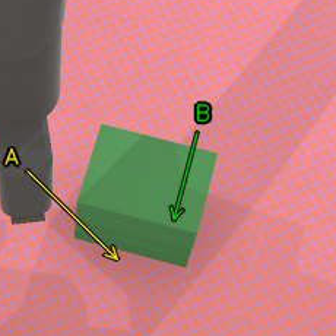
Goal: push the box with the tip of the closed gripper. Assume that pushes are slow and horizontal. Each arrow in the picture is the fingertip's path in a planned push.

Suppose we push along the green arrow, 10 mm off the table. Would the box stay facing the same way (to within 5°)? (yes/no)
no
